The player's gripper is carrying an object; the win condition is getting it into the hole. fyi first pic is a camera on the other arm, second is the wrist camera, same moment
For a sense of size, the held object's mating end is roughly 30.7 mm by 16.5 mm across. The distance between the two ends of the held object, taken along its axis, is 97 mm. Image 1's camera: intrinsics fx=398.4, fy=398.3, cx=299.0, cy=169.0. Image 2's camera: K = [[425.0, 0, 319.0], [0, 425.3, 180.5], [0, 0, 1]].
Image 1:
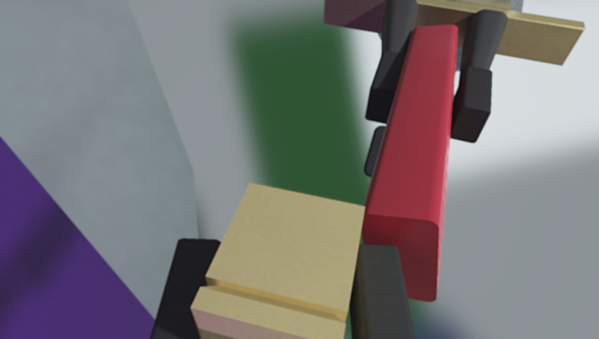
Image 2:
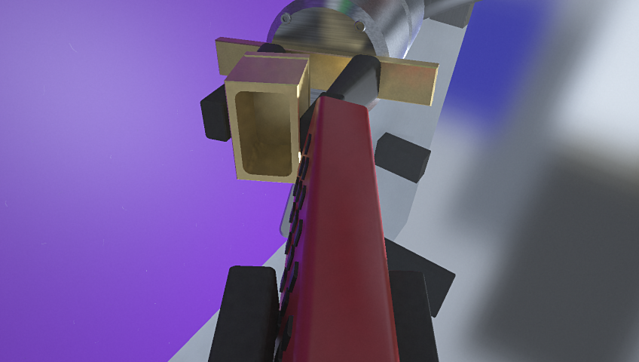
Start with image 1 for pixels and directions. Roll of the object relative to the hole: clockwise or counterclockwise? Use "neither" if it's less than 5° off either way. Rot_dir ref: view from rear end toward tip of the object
Clockwise

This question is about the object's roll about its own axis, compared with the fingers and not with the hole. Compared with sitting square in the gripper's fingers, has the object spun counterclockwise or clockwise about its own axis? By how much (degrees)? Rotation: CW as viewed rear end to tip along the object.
Clockwise, 14.1°

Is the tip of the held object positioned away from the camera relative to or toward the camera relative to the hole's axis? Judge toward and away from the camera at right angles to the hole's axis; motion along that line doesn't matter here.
Away

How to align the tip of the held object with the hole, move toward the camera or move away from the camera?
Toward

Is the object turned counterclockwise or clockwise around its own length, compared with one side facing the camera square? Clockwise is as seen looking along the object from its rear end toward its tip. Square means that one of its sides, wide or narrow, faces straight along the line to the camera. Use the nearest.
Clockwise

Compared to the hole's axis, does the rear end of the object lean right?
Yes

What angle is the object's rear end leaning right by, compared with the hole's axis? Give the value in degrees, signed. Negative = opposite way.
+4.4
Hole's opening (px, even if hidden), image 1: x=302, y=248
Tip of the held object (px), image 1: x=400, y=261
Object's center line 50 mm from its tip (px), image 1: x=422, y=133
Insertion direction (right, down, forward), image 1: [-0.24, 0.67, -0.71]
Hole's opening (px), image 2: x=264, y=136
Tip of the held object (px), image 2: x=331, y=142
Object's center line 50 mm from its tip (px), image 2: x=328, y=255
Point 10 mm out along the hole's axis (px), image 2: x=258, y=152
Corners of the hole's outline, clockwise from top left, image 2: x=233, y=90, x=289, y=93, x=292, y=177, x=243, y=173
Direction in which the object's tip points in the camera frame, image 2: [0.04, -0.59, 0.81]
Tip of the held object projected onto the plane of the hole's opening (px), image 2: x=332, y=138
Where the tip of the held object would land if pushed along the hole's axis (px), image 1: x=399, y=272
